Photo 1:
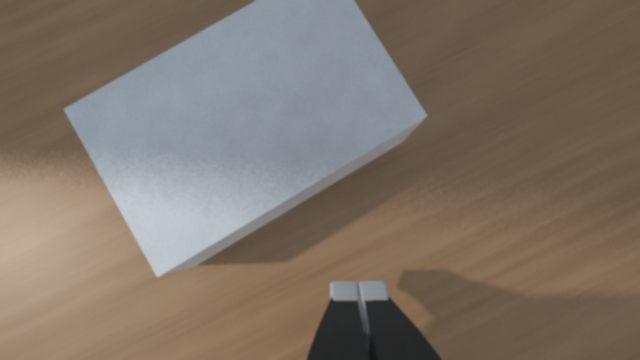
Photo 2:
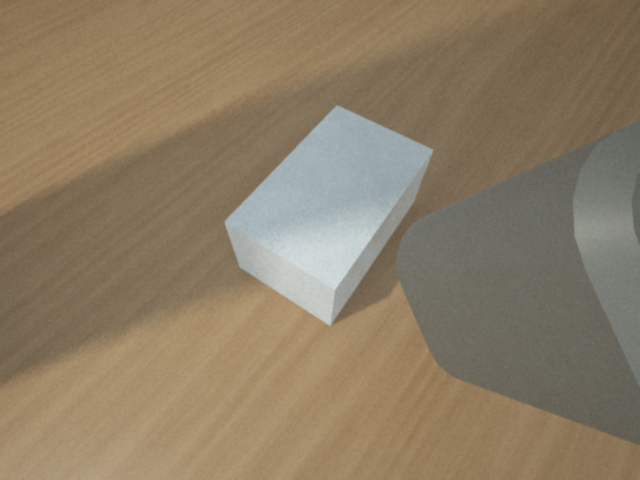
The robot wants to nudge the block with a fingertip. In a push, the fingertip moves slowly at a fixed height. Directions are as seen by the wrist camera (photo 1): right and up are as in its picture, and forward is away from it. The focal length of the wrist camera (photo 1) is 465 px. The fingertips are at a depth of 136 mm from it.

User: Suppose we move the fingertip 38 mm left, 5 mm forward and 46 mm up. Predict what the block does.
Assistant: It slides, and turns clockwise by about 25° (seen from above).

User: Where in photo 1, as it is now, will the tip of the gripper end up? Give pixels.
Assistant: (230, 134)
